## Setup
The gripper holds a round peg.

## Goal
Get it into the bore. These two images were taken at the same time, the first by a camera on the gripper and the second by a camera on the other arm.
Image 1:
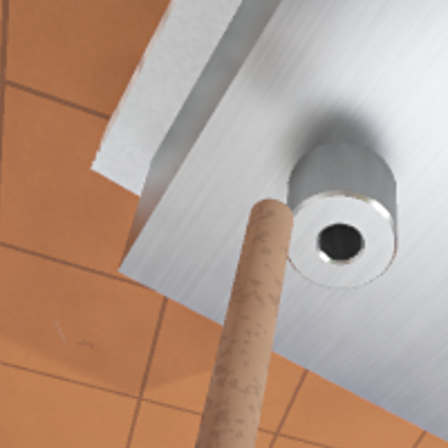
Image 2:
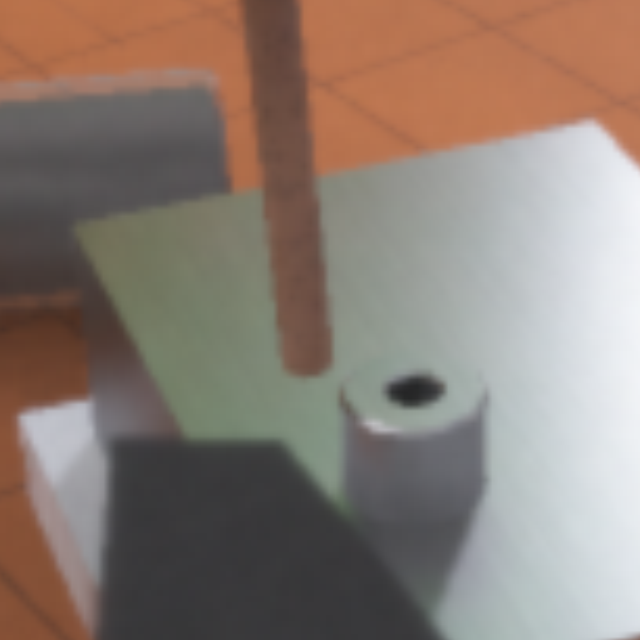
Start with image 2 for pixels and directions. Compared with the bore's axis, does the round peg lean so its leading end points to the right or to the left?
Right

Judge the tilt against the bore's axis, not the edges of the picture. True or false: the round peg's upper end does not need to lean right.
false

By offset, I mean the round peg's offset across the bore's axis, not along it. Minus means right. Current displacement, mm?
8.9 mm

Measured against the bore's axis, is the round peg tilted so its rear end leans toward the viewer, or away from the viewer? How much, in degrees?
Toward, 0.5°

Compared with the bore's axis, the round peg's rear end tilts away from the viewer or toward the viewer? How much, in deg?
Toward, 0.5°

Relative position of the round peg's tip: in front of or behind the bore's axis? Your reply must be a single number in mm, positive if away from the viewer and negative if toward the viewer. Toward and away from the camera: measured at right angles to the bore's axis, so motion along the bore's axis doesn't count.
-1.9
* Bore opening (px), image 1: (340, 244)
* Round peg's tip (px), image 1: (272, 216)
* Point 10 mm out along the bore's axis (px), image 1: (337, 304)
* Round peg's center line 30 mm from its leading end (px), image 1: (228, 431)
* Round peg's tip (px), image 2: (308, 365)
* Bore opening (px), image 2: (413, 389)
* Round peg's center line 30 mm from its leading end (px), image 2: (274, 43)
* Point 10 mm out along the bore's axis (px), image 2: (412, 289)
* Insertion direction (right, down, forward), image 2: [0.02, 0.81, 0.59]
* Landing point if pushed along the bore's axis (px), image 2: (310, 404)
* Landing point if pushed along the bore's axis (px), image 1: (275, 193)

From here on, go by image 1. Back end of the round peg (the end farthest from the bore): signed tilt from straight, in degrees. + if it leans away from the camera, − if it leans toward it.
-1.8°
